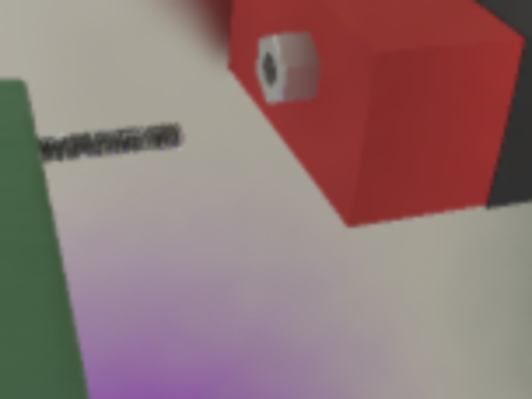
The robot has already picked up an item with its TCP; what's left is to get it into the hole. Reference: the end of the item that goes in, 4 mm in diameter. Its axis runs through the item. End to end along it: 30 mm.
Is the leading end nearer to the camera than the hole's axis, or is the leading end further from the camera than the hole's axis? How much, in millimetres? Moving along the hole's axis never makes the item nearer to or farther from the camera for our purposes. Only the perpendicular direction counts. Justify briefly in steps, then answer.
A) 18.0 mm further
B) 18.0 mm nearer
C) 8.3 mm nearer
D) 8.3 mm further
Leading end at [179, 135], hole at [269, 69]
Gap along the axis ≈ 18.4 mm
Pushed straight in, it lands at [295, 122]
Its miss has a component of 20.4 px nearer to the camera
Scale that way ≈ 2.47 px/mm
Offset = 20.4 / 2.47 = 8.3 mm
Answer: C

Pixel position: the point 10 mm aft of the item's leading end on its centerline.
[112, 142]

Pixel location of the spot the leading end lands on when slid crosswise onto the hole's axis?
[158, 80]
